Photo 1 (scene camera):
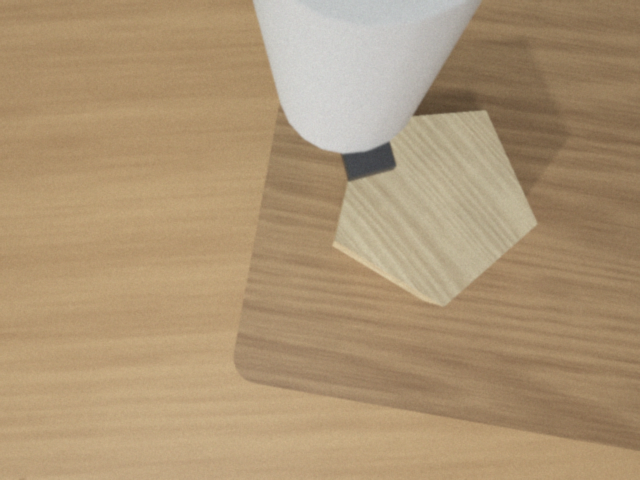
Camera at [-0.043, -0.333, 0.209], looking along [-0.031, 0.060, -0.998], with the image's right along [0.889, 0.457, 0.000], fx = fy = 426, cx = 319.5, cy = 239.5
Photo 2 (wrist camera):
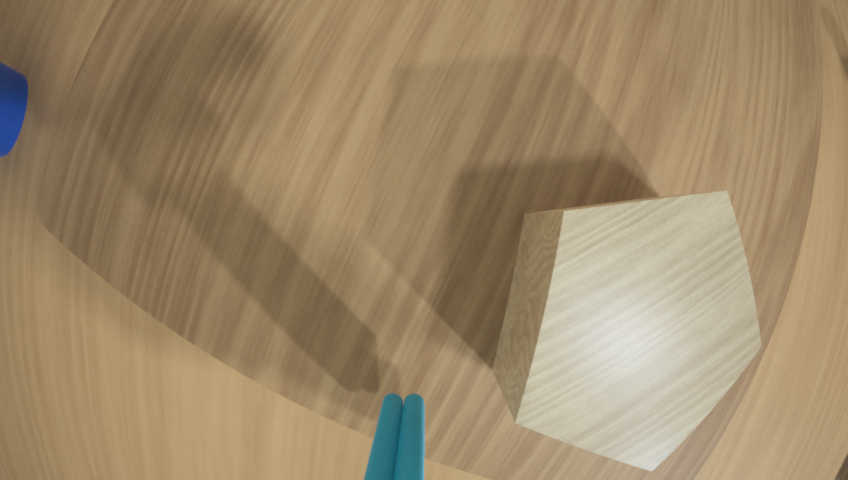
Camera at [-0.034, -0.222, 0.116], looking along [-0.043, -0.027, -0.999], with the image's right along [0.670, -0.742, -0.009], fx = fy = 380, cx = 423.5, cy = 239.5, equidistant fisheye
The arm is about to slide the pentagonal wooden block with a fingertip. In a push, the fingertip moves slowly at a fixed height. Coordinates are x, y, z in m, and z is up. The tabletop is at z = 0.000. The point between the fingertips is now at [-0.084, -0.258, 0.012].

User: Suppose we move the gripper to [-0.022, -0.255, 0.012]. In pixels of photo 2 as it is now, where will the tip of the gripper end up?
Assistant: [543, 268]

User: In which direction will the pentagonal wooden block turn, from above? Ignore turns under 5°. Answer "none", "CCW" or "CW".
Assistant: CW
